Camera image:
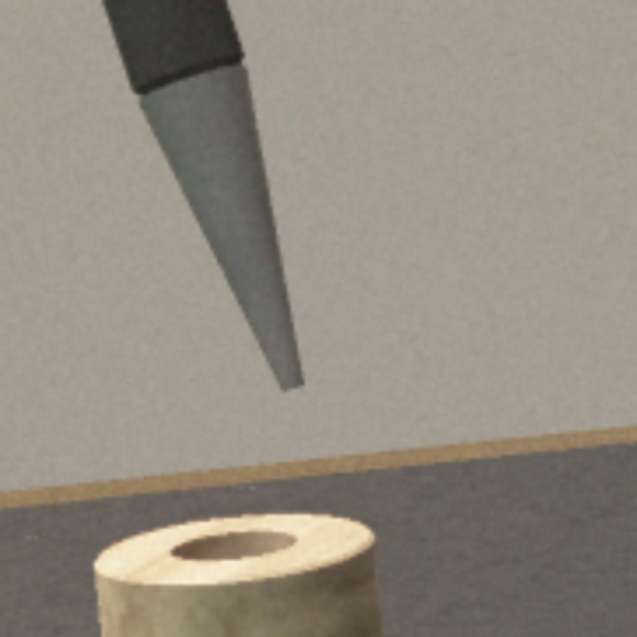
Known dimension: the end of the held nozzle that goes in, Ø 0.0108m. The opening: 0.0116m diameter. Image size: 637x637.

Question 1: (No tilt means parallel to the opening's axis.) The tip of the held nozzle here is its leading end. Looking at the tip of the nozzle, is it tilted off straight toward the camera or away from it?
Toward

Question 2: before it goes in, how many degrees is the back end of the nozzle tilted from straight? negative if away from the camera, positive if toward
-9°

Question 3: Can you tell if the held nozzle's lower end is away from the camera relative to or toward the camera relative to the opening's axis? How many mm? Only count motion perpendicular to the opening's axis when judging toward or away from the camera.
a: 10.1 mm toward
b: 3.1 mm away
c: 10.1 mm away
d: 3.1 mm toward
c

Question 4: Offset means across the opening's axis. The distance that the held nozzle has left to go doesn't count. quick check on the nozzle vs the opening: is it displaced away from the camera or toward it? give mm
away from the camera, 10.1 mm

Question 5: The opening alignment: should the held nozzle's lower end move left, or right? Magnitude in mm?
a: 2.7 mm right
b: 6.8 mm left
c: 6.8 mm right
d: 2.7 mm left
b

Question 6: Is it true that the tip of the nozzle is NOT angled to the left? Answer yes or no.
yes

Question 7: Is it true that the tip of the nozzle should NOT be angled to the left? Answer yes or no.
no
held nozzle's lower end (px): (293, 388)
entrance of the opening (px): (234, 545)
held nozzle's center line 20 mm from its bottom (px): (226, 185)
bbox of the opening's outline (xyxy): [170, 530, 298, 561]
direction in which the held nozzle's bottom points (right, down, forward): [0.32, 0.95, -0.04]
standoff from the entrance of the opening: 12.1 mm
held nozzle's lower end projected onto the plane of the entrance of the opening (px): (305, 515)
